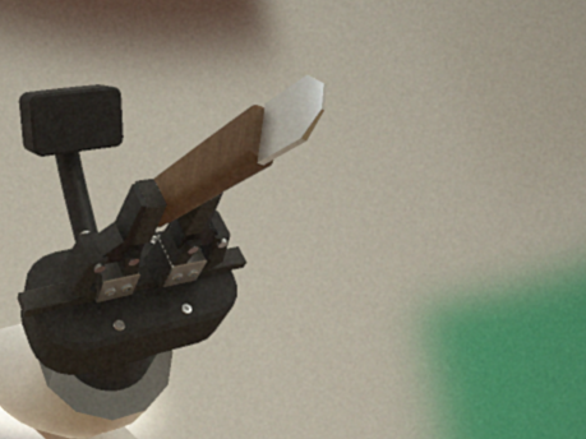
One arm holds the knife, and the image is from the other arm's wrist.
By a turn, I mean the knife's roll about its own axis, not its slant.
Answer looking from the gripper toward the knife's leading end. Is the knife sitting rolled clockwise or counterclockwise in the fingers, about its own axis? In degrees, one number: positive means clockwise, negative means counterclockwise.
-26
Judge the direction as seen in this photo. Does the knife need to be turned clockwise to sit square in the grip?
no
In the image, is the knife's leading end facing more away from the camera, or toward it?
toward
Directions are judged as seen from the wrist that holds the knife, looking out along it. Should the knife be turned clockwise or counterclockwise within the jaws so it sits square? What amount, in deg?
clockwise, 26°
